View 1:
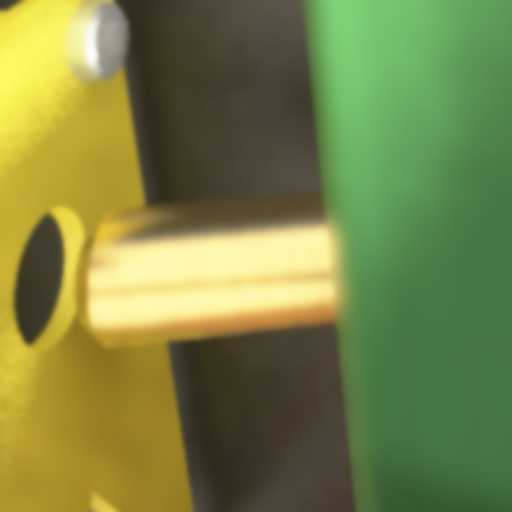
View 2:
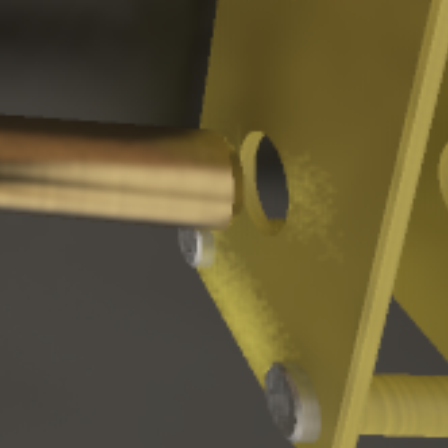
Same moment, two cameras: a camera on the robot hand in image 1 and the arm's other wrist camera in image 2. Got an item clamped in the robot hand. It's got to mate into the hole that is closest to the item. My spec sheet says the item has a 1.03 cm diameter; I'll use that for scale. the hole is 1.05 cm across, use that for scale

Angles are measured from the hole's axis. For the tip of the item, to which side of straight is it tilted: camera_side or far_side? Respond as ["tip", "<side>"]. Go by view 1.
["tip", "camera_side"]
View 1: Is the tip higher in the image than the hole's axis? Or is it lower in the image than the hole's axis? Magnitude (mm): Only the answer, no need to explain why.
0 mm
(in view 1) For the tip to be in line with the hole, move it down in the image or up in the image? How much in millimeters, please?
0 mm
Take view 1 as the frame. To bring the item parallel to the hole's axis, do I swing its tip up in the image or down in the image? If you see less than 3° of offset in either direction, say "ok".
Up
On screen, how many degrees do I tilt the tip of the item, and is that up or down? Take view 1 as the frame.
3.9°, up
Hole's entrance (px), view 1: (52, 277)
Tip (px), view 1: (93, 278)
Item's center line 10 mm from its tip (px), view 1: (228, 265)
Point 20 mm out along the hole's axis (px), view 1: (313, 271)
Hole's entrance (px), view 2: (262, 182)
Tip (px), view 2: (232, 181)
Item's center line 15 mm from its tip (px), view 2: (84, 169)
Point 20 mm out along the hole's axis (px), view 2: (69, 178)
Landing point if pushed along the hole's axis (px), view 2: (262, 182)
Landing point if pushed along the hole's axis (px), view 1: (52, 279)
